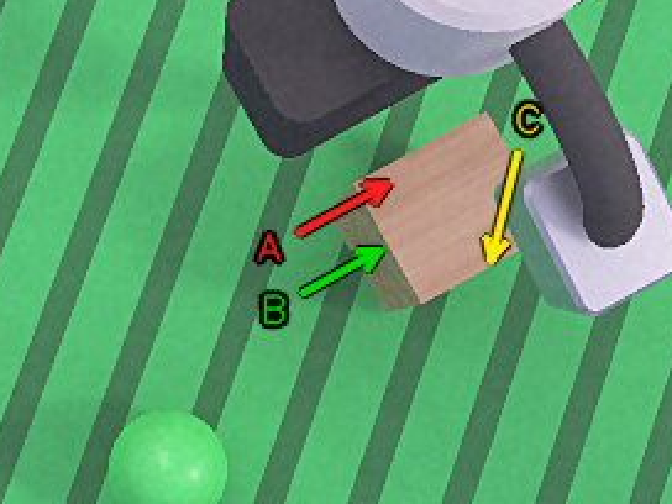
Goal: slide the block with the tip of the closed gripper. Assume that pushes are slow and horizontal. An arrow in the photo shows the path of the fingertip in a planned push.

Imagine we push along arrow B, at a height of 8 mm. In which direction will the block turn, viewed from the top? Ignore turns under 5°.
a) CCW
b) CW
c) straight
c
